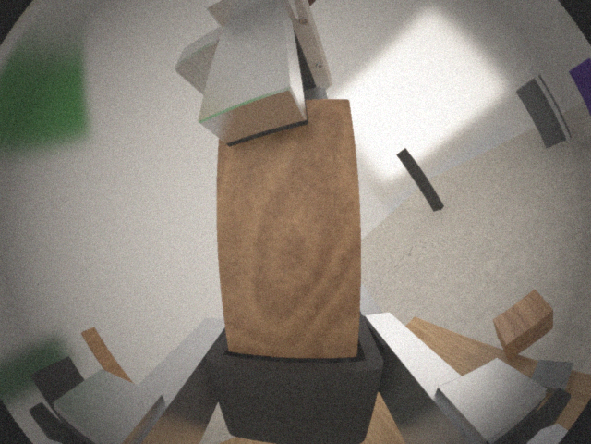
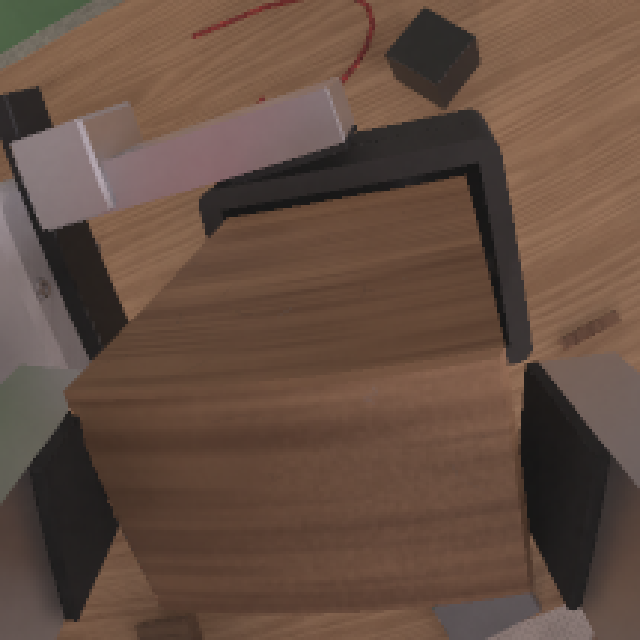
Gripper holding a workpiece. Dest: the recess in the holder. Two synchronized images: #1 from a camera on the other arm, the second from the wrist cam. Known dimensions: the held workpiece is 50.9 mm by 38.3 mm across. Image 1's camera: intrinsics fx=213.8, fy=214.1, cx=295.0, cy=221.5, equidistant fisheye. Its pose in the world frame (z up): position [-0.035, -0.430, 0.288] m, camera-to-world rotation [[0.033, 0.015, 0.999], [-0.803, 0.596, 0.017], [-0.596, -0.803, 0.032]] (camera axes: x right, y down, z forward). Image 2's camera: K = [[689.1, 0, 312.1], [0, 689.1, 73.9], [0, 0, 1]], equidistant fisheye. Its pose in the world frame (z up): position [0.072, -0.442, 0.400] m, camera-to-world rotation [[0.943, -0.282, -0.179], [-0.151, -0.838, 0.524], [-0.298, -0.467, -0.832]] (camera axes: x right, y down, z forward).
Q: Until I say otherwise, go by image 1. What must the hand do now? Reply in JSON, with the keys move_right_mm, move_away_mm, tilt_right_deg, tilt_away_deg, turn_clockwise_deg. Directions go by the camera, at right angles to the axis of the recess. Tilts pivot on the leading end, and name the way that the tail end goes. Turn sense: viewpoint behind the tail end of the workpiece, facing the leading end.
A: {"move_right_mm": 0.6, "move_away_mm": 0.9, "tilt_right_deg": 0, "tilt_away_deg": 0, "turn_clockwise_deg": 0}

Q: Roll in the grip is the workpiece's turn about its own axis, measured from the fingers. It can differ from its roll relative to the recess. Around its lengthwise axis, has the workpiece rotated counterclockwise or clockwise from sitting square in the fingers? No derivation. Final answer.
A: Counterclockwise

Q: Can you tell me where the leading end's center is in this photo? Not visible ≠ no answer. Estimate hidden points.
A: (298, 323)

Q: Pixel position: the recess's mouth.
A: (300, 322)

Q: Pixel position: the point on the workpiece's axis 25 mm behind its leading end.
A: (296, 262)

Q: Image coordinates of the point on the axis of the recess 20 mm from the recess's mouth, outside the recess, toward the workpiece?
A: (298, 275)

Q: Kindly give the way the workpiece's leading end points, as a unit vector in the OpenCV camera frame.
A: [0.03, 1.00, -0.02]

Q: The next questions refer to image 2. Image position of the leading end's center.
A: (363, 281)

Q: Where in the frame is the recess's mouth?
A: (367, 282)

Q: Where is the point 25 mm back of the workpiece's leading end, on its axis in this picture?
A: (350, 333)

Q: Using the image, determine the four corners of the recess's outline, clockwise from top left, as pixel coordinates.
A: (221, 210), (479, 162), (510, 346), (268, 381)

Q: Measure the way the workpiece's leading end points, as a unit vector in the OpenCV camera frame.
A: [0.16, -0.10, 0.98]

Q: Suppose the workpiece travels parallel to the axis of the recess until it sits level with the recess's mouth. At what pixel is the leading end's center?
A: (363, 281)

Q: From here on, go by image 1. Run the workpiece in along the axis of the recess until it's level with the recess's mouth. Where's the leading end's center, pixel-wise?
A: (298, 323)

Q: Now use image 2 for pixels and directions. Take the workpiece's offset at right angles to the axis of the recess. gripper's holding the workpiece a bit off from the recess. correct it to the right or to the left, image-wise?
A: to the right

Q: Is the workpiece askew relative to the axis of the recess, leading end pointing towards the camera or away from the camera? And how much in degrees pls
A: 0.1° away
